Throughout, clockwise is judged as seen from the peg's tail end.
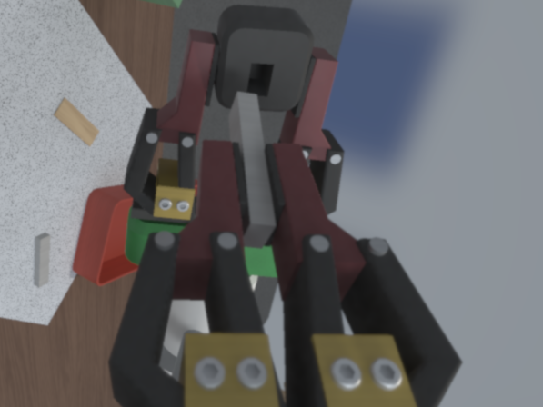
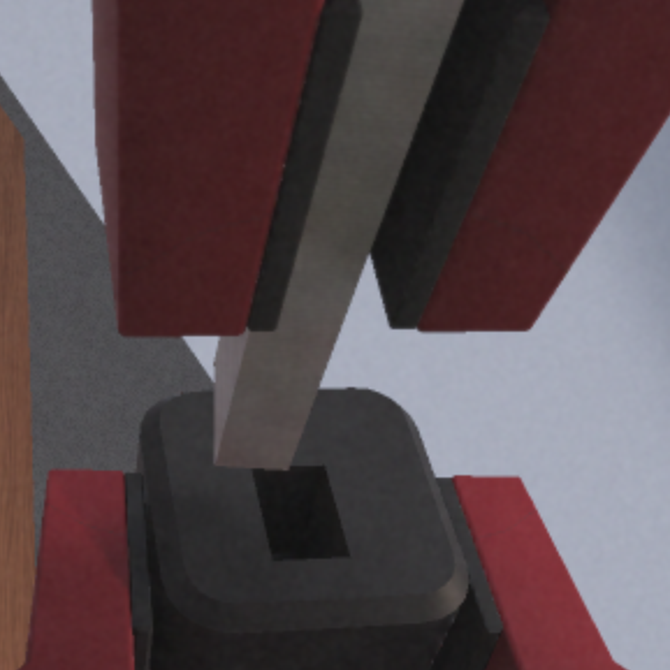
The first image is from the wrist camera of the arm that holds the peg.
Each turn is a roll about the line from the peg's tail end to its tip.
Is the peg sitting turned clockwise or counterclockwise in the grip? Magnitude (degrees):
clockwise, 7 deg
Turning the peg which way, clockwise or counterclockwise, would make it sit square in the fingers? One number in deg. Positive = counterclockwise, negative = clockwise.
7
